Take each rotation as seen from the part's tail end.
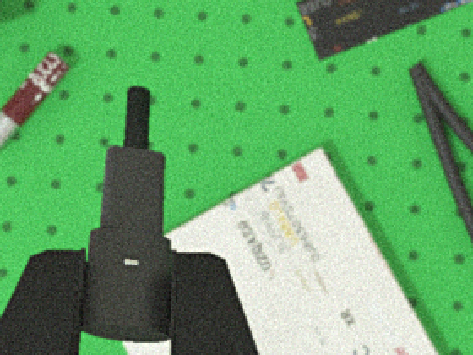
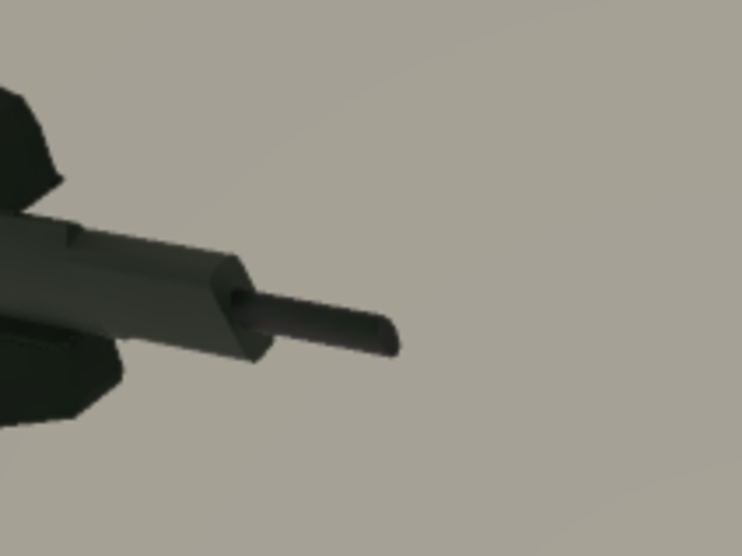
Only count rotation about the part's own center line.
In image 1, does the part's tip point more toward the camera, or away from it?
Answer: away
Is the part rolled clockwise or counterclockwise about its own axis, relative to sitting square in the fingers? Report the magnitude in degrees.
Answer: 10° clockwise
